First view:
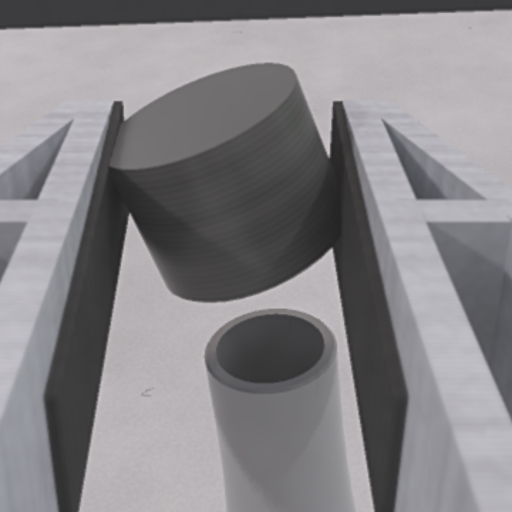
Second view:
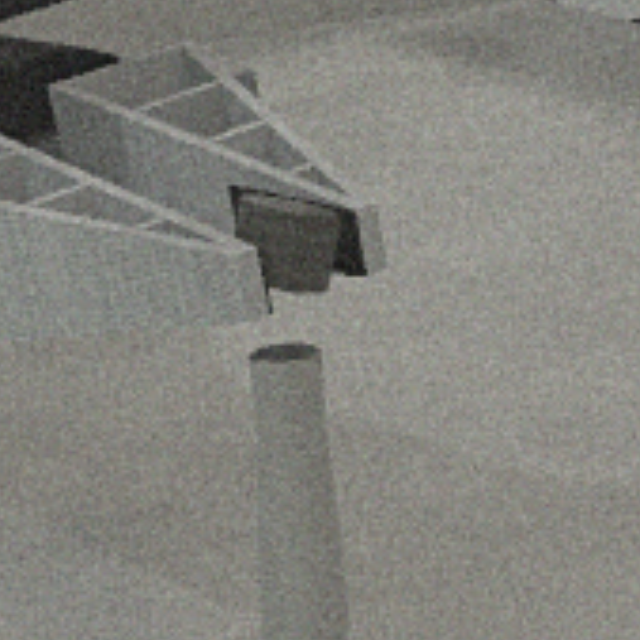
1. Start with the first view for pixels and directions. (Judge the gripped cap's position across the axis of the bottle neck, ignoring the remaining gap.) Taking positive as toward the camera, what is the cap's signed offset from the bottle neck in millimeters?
+0.7 mm

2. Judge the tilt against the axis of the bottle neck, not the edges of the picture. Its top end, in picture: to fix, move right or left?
right

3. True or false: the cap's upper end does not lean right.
true

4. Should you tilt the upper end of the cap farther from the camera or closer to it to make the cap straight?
closer

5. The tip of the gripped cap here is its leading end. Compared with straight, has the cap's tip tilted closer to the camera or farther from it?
Closer to the camera.
